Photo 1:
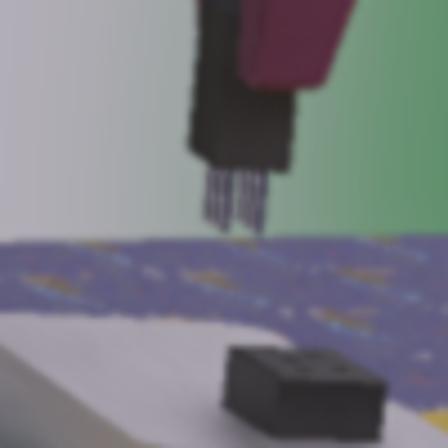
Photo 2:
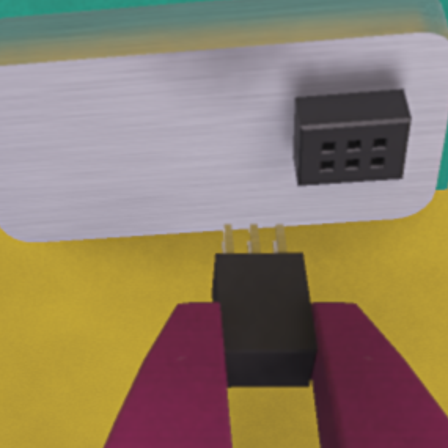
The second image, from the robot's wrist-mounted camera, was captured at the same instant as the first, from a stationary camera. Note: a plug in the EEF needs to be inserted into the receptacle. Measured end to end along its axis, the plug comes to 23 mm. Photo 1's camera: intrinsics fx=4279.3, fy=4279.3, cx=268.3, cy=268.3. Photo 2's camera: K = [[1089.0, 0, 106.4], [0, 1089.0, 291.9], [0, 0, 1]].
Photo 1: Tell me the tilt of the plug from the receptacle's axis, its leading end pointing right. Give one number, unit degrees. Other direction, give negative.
+1
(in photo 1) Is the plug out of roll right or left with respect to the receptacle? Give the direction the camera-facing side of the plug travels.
left
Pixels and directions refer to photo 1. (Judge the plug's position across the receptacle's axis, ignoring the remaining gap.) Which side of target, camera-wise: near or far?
Far.
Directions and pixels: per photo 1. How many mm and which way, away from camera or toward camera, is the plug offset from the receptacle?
12 mm away from the camera.
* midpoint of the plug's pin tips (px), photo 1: (232, 226)
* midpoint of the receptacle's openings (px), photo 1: (307, 360)
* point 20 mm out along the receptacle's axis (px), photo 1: (330, 159)
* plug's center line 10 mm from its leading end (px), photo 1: (241, 128)
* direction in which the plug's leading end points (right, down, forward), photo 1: [-0.09, 0.98, 0.16]
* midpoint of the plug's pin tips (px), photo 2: (252, 235)
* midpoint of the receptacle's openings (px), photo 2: (353, 155)
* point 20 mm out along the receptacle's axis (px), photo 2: (375, 261)
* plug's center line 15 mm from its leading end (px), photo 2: (261, 321)
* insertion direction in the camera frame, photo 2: [0.01, -0.76, 0.65]
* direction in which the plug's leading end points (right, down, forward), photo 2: [0.00, -0.77, 0.63]
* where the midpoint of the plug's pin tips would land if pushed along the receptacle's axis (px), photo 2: (246, 182)
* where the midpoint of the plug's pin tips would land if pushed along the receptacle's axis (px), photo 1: (220, 329)
